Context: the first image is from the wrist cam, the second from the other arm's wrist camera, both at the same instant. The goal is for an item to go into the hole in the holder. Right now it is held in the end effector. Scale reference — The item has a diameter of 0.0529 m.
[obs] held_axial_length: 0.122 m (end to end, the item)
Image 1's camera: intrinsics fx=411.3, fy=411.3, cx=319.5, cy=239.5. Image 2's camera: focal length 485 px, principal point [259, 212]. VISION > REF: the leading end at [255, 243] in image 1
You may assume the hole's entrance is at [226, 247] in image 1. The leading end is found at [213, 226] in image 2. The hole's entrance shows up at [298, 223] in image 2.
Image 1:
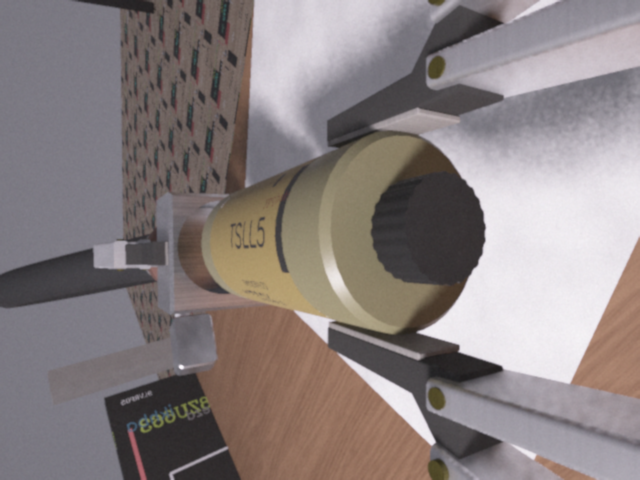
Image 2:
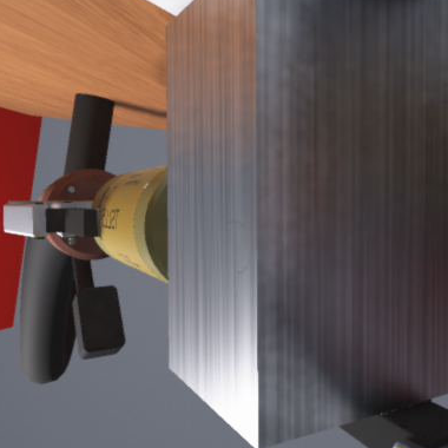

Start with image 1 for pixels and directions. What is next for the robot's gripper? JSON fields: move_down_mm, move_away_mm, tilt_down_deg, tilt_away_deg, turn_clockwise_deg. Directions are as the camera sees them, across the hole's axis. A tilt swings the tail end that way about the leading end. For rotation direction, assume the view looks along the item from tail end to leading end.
{"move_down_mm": 0.6, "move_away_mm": 3.7, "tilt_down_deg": 0, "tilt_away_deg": 0, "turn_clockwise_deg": 0}
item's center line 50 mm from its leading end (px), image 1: [303, 239]
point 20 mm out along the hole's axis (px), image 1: [236, 246]
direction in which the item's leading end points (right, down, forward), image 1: [-0.50, 0.04, 0.86]
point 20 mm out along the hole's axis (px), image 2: [262, 220]
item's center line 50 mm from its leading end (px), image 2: [170, 221]
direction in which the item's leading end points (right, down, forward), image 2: [0.49, 0.02, -0.87]
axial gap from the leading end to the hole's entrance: 58.7 mm
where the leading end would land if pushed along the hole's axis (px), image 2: [300, 236]
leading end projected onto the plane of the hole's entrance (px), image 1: [220, 246]
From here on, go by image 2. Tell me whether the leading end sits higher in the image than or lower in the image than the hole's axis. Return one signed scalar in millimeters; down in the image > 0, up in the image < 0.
+3.6
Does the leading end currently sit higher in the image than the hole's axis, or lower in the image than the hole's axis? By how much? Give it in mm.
lower, 3.6 mm
